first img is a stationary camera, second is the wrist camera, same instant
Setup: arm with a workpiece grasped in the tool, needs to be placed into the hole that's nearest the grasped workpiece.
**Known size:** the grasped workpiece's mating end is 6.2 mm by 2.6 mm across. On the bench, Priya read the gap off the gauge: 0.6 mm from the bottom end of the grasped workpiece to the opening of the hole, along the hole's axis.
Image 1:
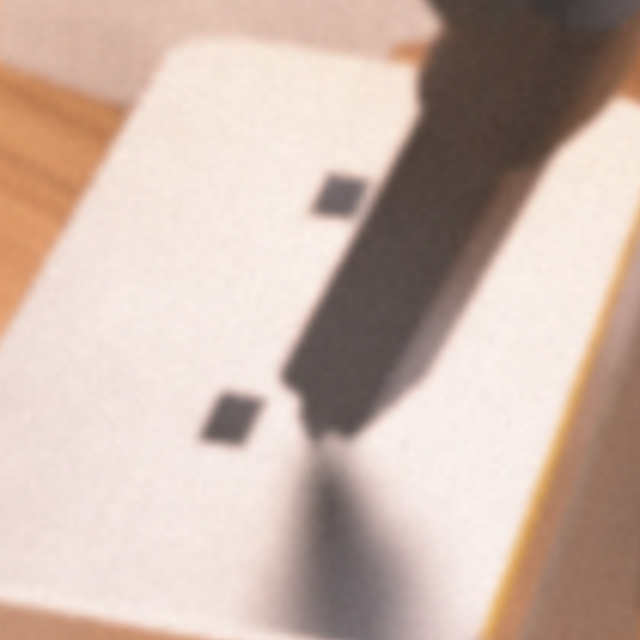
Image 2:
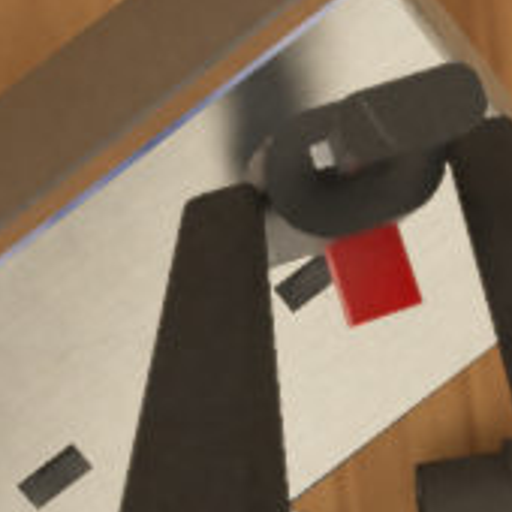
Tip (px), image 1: (321, 432)
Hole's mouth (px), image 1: (232, 419)
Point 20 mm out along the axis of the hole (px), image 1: (247, 151)
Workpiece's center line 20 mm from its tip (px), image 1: (419, 255)
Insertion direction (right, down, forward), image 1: [-0.04, 0.90, 0.43]
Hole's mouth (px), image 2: (310, 279)
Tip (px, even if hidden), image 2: (279, 231)
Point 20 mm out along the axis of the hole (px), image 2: (332, 369)
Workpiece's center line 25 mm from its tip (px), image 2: (311, 202)
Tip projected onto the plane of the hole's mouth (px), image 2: (278, 229)
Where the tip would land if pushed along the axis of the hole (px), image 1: (320, 439)
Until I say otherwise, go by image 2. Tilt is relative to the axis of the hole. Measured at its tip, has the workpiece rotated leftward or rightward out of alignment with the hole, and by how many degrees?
Leftward, 8°
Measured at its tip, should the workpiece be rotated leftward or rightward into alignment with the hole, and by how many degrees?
Rightward, 8°
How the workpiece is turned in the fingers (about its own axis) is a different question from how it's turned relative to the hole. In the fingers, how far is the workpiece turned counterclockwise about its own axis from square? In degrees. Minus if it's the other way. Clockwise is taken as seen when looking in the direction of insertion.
+4
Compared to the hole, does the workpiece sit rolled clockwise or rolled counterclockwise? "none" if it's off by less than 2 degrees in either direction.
Clockwise
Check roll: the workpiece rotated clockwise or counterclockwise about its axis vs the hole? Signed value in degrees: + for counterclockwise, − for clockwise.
-22
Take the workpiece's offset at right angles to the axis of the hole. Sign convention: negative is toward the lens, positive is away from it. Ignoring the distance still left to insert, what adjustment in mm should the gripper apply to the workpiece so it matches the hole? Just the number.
6
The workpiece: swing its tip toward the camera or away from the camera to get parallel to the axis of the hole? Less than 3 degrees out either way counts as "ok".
Toward
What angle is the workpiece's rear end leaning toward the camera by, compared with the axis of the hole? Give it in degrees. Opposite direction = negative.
+26
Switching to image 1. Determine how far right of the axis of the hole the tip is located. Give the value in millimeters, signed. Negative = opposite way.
+6
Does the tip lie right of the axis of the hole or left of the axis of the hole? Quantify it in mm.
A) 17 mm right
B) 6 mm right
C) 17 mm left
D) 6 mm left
B
